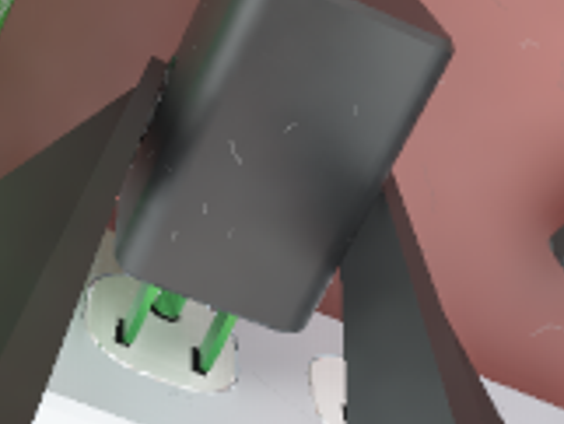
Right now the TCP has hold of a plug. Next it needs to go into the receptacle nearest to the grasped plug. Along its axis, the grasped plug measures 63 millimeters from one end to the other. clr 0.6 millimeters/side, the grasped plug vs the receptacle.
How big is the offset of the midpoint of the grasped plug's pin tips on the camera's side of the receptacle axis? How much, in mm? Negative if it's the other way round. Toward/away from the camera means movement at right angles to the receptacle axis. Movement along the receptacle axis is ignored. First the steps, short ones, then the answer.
Tip at (166, 329), receptacle at (163, 329)
Gap along the axis ≈ 1.3 mm
Pushed straight in, it lands at (163, 335)
Its miss has a component of 5.2 px nearer to the camera
Scale that way ≈ 3.11 px/mm
Offset = 5.2 / 3.11 = 1.7 mm
So: 1.7
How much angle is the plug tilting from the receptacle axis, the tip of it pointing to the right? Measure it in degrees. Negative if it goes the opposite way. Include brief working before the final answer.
Tip at (166, 329)
50 mm back along its center line: (303, 50)
If it were straight, that would be at (303, 50)
The difference has a component of 0.0 px to the right
At about 6.95 px/mm, that's 0.0 / 6.95 = 0.0 mm
Its rear end leans asin(0.0 / 50) = 0° that way
So: 0
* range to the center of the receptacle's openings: 18.2 cm
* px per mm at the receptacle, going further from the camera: 3.1
